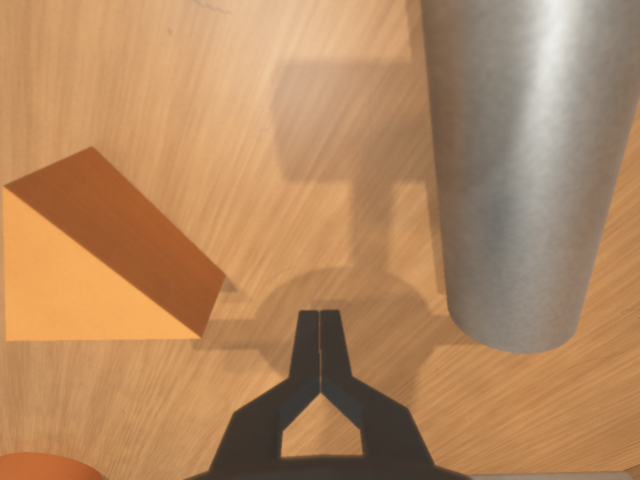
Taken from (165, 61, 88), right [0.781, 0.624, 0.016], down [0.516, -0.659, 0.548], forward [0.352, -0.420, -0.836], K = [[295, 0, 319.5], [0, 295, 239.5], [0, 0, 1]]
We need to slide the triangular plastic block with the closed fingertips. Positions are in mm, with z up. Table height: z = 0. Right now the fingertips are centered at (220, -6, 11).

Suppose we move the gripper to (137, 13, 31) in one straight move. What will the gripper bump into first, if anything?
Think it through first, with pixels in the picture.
Path of the gripper's tip: (319, 319) to (54, 168)
Height above the table: 11 mm to 31 mm
Nothing is in the way.
Answer: Nothing
